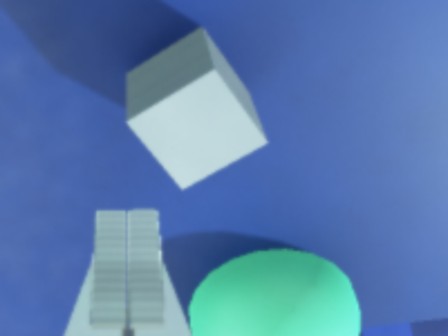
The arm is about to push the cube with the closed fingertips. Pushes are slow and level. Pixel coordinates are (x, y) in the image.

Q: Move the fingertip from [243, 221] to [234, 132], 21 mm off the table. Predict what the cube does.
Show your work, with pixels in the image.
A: In the image, it goes mostly up.
The center of mass is at [192, 106]. Projected to the push's height, it's at [195, 122].
The push's line passes right of the center of mass.
Pushing up, right of the center of mass, turns it counterclockwise.
Answer: It slides, and turns counterclockwise by about 25° (seen from above).
